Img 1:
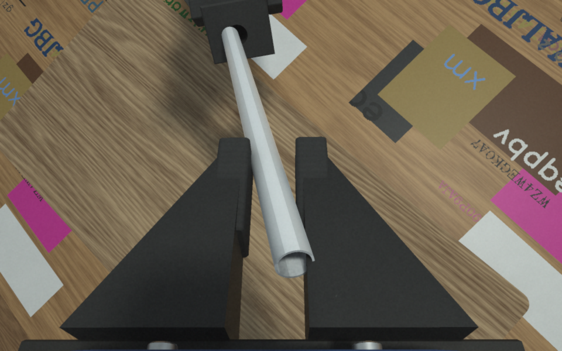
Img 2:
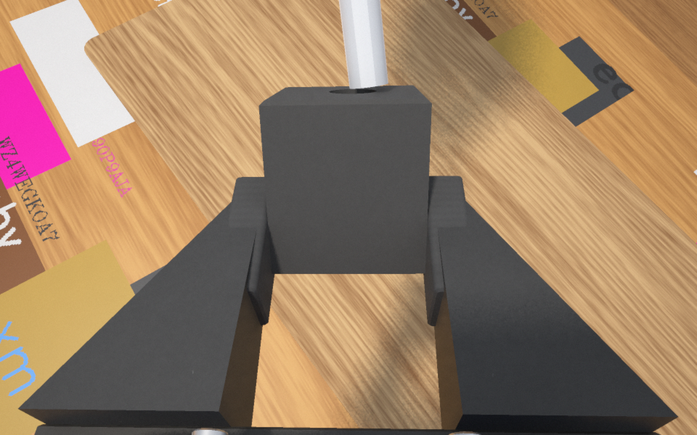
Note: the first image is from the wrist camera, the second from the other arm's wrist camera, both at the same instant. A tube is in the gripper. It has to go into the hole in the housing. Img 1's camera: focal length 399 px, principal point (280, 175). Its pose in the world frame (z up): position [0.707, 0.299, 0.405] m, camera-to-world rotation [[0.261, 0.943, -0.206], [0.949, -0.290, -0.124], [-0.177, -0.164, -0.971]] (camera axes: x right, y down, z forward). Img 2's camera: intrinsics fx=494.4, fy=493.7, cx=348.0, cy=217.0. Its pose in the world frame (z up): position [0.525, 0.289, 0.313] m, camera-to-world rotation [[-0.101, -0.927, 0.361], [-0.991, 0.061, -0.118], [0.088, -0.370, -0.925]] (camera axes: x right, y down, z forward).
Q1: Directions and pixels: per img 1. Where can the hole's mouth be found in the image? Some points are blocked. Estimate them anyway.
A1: (237, 35)
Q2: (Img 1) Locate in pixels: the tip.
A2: (230, 35)
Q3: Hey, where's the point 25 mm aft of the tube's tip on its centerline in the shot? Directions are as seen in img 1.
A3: (234, 52)
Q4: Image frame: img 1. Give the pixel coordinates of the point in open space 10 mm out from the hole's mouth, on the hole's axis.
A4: (237, 41)
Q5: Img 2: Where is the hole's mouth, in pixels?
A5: (352, 91)
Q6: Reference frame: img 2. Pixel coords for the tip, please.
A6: (368, 85)
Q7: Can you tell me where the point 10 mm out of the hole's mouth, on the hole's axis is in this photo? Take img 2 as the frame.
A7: (352, 43)
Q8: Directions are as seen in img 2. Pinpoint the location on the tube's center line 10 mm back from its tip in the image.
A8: (363, 37)
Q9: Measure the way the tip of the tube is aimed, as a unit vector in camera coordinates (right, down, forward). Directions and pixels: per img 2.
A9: [0.13, 0.94, 0.32]
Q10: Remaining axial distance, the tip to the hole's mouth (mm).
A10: 1.2 mm
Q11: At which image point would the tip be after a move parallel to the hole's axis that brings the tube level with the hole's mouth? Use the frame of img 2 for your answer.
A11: (368, 91)
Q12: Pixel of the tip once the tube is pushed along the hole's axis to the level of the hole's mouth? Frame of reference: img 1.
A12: (230, 34)
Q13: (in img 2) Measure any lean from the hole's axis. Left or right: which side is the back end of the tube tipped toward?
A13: Left
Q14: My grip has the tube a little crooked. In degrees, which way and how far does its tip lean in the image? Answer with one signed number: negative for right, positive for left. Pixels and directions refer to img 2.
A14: -6°
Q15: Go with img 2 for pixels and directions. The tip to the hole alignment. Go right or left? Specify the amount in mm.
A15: 3.5 mm left
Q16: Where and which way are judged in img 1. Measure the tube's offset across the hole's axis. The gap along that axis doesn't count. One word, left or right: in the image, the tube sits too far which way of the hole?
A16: left
